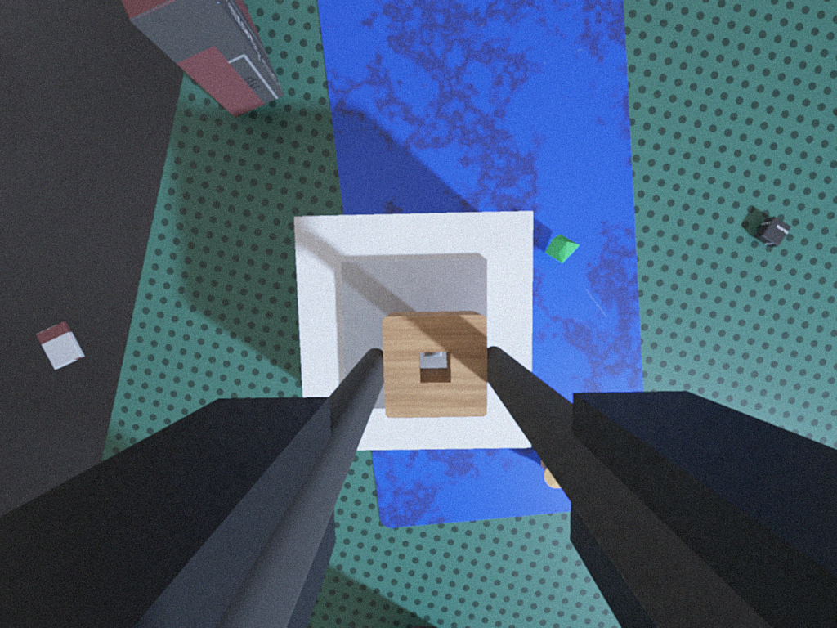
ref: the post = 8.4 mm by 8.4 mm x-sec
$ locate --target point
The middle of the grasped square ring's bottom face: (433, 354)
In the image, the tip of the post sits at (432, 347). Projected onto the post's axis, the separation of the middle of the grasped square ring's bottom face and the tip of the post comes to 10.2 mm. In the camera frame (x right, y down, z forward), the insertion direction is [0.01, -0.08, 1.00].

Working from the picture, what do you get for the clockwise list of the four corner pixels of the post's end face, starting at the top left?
(424, 340), (439, 340), (440, 354), (425, 355)
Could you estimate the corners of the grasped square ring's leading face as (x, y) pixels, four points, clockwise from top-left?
(388, 312), (476, 310), (477, 396), (390, 398)
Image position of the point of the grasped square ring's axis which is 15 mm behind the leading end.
(434, 363)
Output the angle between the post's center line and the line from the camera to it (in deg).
10.7°
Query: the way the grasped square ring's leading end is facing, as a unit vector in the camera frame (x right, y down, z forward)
[0.01, -0.08, 1.00]
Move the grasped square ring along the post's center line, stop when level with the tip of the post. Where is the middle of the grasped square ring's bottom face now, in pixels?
(432, 350)
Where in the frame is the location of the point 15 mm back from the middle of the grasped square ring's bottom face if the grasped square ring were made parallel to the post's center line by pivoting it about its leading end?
(434, 363)
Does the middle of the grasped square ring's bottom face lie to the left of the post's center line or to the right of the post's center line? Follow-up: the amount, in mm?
0.0 mm
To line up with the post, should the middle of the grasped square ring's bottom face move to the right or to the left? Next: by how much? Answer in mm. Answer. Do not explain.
0.0 mm
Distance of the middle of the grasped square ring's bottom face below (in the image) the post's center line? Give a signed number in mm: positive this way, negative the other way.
1.3
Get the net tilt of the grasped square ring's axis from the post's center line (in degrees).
0.1°
